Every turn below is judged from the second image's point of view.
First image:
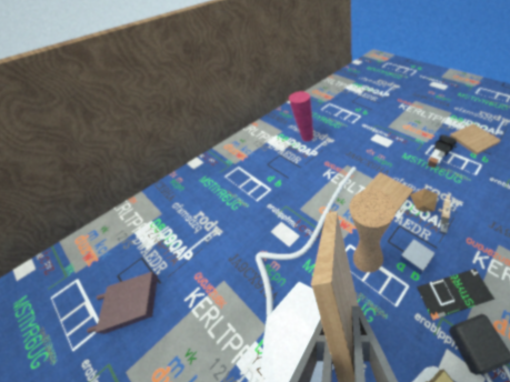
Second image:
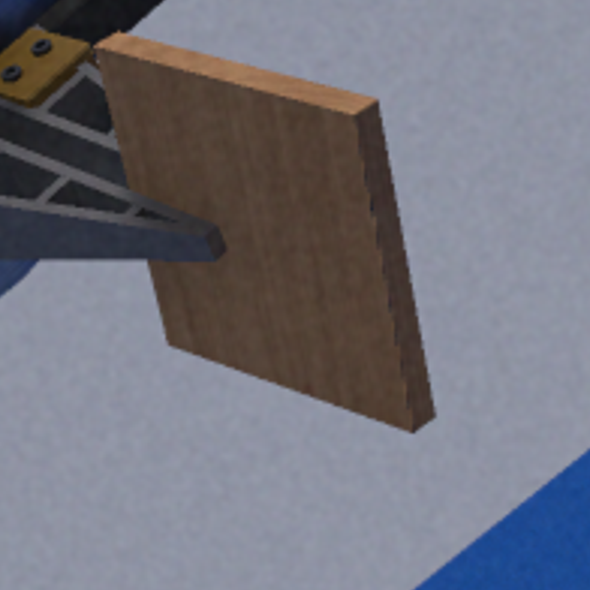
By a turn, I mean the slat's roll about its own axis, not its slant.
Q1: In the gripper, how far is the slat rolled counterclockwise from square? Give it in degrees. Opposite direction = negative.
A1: -12
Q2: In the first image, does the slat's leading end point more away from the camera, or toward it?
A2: away
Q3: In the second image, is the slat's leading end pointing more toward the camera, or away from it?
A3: toward
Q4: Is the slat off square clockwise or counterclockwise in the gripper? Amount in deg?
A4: 12° clockwise
